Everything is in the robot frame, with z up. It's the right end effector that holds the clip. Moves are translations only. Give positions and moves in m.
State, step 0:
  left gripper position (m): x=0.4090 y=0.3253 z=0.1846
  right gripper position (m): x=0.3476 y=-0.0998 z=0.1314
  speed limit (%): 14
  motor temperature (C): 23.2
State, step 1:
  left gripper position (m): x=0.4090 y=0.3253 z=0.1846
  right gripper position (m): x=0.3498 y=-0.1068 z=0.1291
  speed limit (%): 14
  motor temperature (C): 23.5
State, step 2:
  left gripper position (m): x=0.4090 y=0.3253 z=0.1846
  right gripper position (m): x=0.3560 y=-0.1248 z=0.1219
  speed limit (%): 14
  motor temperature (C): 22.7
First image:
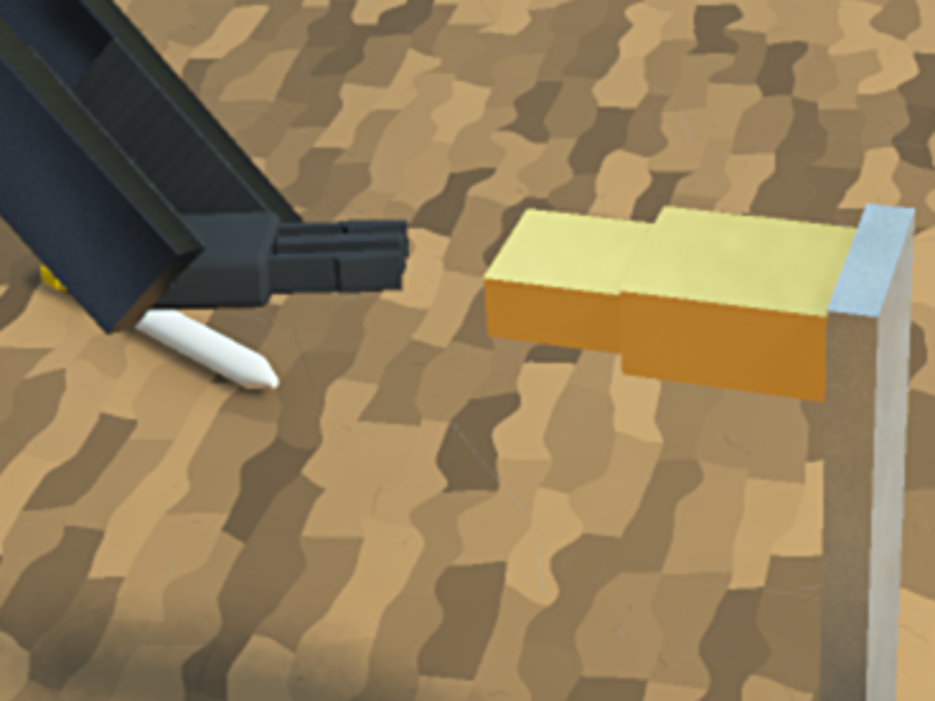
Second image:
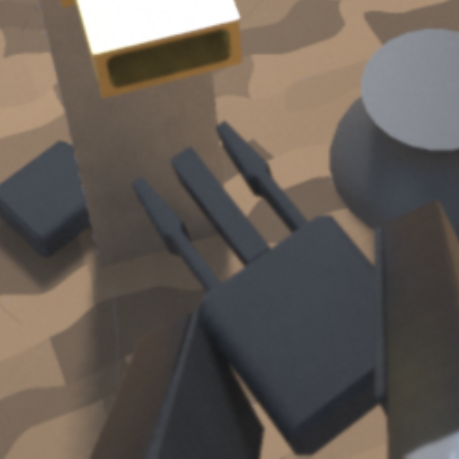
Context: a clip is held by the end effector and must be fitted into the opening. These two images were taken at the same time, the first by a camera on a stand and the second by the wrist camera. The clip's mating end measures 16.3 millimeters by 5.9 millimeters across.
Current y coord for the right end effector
-0.1248

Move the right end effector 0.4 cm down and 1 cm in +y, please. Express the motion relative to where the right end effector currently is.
x=0.0000 y=0.0100 z=-0.0040

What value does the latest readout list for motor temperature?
22.7 C
